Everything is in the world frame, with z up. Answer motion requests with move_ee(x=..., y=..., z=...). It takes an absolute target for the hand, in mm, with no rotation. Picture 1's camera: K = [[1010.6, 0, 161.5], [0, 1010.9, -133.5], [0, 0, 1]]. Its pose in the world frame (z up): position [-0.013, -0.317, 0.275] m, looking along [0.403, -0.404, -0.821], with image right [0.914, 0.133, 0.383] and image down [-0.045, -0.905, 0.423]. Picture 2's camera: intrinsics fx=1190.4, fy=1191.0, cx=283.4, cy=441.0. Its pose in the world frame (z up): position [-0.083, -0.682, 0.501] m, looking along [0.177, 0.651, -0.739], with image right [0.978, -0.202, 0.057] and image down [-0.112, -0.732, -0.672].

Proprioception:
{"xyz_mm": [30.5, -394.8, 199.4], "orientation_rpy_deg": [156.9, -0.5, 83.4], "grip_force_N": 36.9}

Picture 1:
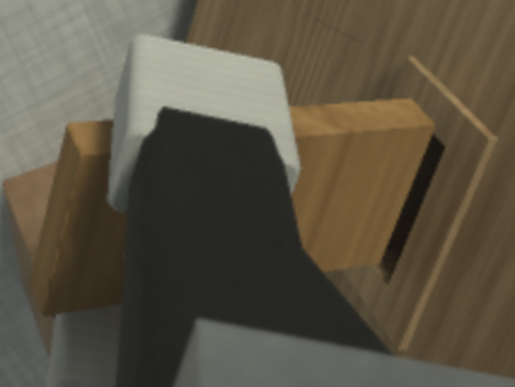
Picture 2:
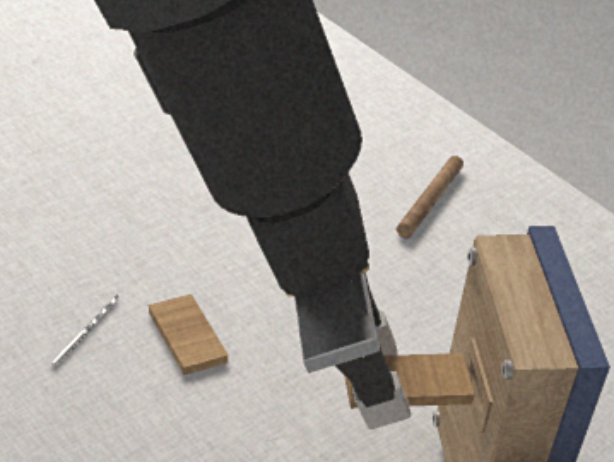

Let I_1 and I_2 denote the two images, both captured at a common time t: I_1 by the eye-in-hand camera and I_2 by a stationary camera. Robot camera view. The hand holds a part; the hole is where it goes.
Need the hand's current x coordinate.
30.5 mm

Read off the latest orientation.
[156.9, -0.5, 83.4]

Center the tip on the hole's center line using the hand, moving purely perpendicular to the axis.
move_ee(x=30.1, y=-398.4, z=199.4)
